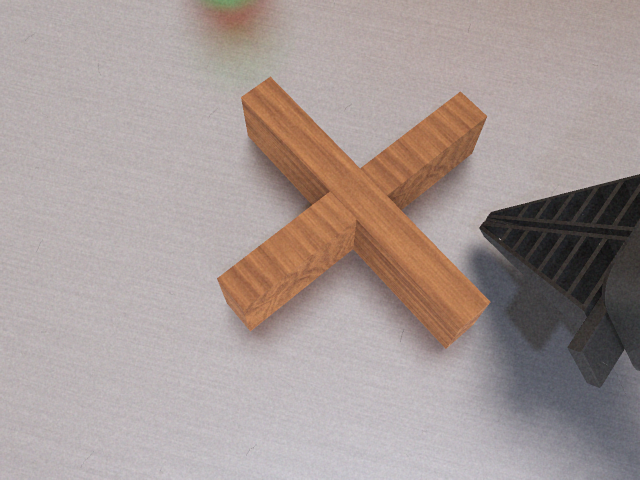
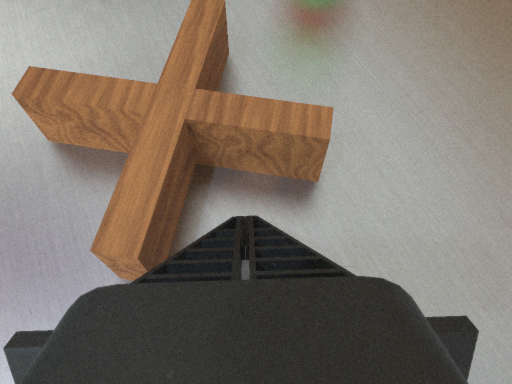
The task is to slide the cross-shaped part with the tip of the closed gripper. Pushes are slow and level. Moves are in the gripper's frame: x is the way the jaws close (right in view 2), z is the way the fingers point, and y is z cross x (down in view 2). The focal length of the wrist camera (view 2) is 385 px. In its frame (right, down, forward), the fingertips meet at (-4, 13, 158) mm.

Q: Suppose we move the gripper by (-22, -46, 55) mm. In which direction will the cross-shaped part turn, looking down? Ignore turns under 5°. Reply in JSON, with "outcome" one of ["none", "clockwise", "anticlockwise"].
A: {"outcome": "anticlockwise"}

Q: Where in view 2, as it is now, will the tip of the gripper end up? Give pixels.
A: (197, 92)

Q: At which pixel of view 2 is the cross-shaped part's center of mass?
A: (177, 125)
